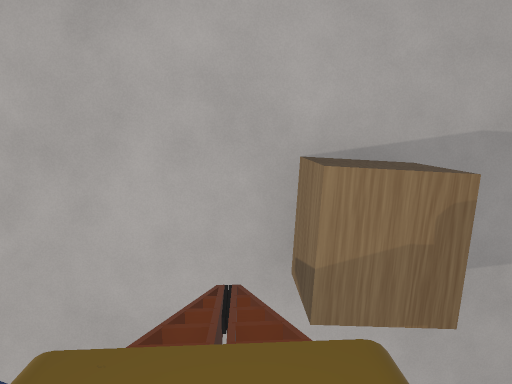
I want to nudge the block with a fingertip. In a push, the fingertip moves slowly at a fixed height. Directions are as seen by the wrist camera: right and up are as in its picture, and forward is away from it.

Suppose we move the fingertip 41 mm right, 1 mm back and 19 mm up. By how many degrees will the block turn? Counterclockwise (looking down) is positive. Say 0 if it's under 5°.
0

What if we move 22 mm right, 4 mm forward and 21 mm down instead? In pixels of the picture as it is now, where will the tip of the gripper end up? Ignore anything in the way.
(282, 338)

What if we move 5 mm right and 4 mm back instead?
(241, 294)

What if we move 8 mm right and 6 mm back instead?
(246, 296)

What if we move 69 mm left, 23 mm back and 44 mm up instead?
(20, 182)

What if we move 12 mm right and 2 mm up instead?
(258, 286)

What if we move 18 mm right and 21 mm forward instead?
(270, 278)

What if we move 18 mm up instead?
(228, 247)
